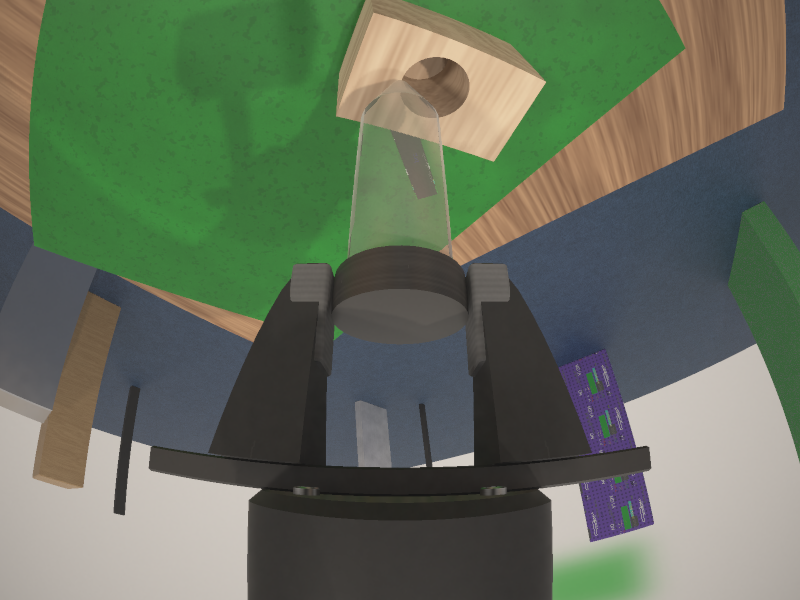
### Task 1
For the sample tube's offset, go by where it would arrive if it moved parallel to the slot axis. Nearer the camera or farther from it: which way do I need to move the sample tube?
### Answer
Farther from it.
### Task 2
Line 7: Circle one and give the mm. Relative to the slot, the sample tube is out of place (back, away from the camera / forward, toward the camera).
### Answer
Forward, toward the camera, 8.9 mm
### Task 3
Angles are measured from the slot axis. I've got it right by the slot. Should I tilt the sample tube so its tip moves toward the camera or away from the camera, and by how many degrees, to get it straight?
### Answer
Tip away from the camera, 6°
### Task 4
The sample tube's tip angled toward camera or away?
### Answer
toward
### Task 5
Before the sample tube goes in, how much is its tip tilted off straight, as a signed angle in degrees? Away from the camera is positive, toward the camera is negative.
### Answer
-6°
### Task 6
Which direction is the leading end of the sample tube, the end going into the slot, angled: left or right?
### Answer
right
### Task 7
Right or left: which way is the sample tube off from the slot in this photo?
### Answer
It's off to the left.
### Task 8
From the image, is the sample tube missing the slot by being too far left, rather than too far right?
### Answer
Yes
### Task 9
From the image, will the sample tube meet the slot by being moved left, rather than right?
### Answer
No
